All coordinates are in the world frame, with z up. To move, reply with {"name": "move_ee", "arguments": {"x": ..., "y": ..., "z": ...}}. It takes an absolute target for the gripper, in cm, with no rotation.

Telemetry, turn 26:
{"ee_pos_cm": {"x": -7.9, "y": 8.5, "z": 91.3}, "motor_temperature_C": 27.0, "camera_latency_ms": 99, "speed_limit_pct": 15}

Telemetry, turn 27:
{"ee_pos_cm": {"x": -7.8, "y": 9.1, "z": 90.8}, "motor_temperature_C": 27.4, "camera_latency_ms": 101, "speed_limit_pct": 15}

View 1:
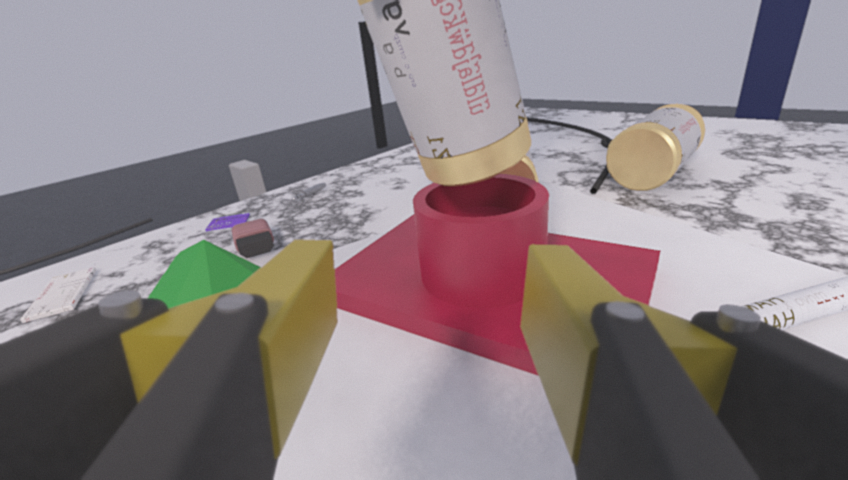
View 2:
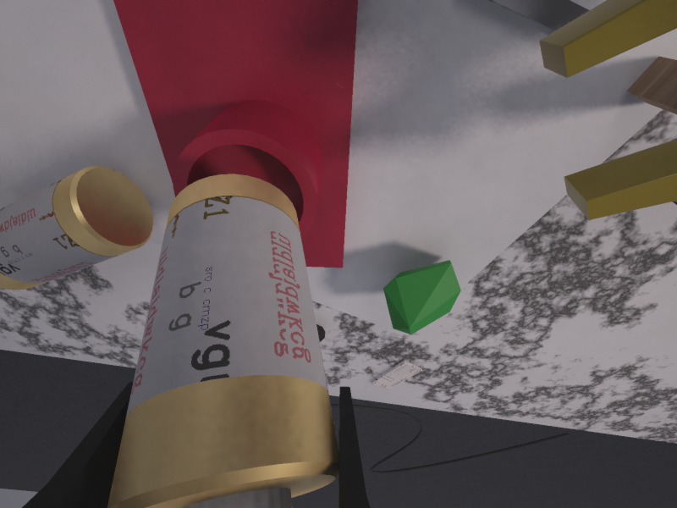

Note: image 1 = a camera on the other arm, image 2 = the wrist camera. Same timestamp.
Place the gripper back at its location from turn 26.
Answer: {"name": "move_ee", "arguments": {"x": -7.9, "y": 8.5, "z": 91.3}}

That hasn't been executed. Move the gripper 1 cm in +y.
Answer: {"name": "move_ee", "arguments": {"x": -7.8, "y": 10.1, "z": 90.8}}
